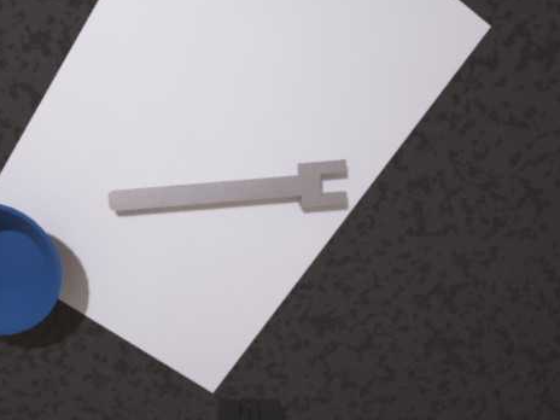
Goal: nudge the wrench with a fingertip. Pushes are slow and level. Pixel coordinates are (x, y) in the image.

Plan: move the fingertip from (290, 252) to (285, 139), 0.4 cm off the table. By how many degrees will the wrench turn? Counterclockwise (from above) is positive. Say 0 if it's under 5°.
32

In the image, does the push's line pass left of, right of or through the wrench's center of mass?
Right of it

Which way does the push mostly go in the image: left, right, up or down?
up
